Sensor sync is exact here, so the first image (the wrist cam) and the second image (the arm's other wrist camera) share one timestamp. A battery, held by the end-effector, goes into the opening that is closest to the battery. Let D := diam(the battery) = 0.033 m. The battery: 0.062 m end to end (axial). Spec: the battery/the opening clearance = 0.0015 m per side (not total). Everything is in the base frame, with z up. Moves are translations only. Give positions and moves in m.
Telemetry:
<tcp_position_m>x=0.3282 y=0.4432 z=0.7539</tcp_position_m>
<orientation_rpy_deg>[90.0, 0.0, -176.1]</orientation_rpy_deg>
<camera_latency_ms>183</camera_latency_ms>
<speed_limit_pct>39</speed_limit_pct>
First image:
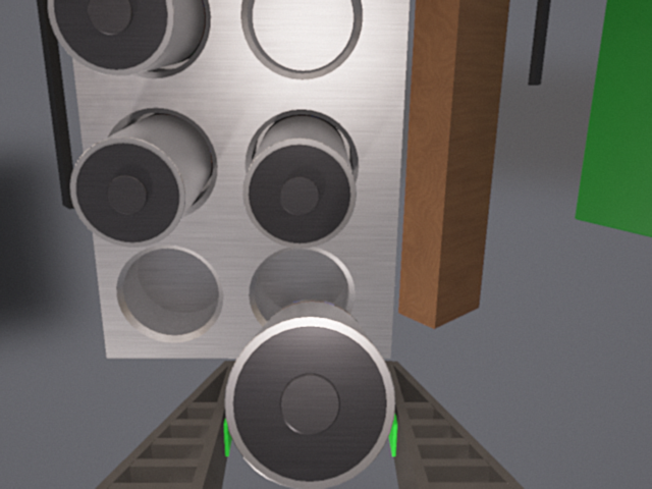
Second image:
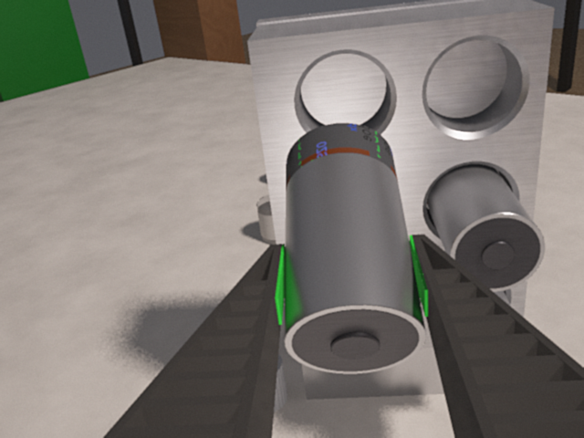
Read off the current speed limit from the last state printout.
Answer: 39%
